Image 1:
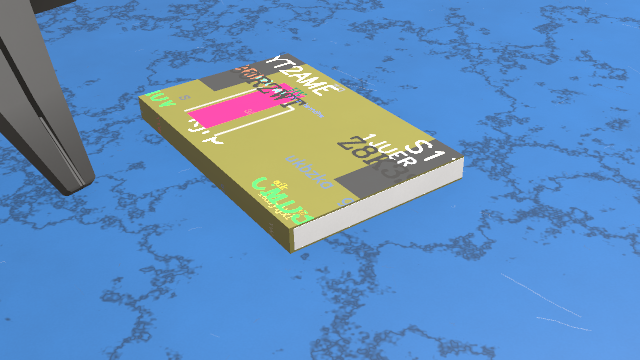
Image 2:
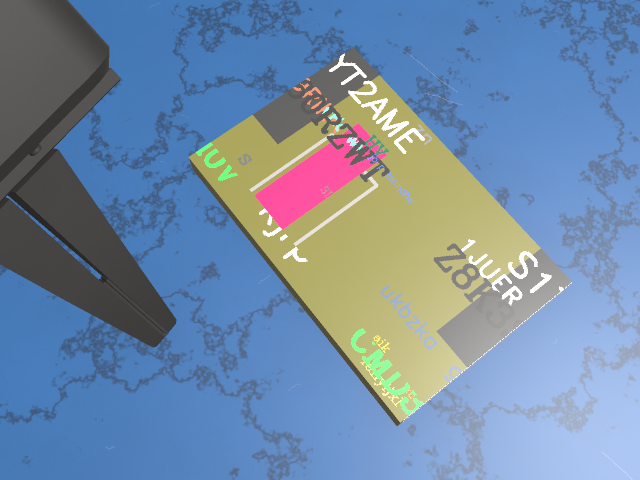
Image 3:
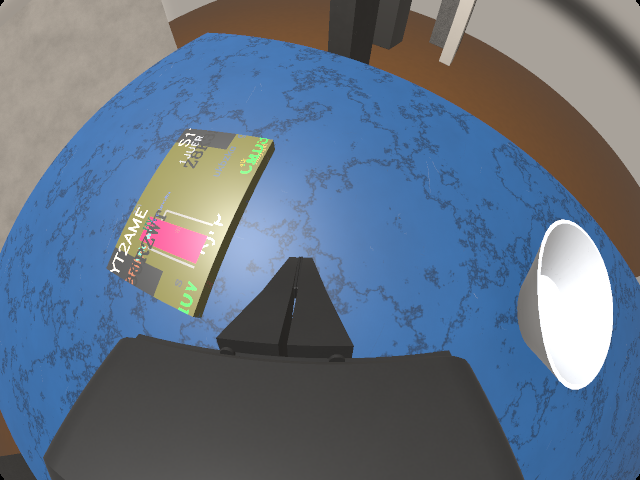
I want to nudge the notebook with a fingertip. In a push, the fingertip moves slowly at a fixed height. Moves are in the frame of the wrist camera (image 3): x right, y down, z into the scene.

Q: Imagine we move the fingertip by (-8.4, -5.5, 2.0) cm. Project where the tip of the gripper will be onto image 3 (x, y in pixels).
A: (201, 188)

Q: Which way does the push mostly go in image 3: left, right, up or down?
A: left

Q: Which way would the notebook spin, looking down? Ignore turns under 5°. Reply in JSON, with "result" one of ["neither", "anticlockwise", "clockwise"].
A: {"result": "anticlockwise"}

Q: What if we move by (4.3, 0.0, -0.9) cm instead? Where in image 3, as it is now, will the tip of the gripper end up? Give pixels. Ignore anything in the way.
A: (369, 262)

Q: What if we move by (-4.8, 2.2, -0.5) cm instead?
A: (230, 293)
